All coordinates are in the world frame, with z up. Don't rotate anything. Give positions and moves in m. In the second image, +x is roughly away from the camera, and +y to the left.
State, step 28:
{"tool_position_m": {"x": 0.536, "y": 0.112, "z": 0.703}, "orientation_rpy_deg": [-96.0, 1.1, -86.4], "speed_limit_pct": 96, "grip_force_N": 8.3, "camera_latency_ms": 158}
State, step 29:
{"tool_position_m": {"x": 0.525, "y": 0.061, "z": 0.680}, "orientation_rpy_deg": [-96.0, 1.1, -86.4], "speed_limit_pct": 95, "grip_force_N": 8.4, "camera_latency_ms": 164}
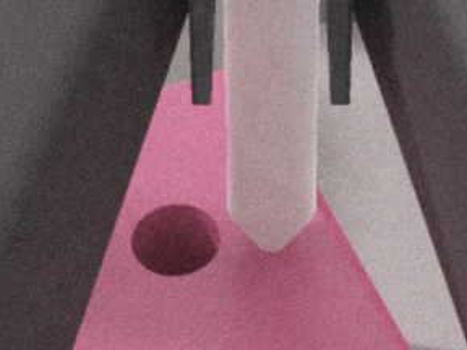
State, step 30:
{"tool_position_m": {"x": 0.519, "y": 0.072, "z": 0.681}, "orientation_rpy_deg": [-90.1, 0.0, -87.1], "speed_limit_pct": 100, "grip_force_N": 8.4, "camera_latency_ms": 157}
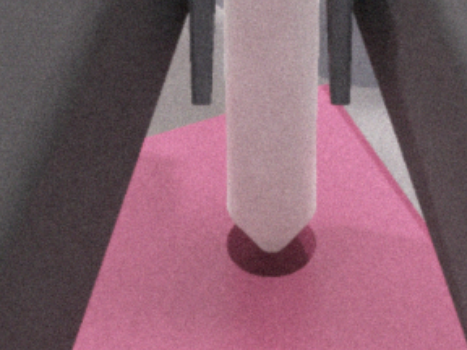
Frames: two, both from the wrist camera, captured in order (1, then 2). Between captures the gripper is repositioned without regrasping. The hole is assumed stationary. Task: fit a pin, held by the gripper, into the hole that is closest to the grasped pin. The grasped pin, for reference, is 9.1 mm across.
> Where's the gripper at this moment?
{"x": 0.519, "y": 0.072, "z": 0.681}

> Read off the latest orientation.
[-90.1, 0.0, -87.1]

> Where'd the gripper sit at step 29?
{"x": 0.525, "y": 0.061, "z": 0.680}
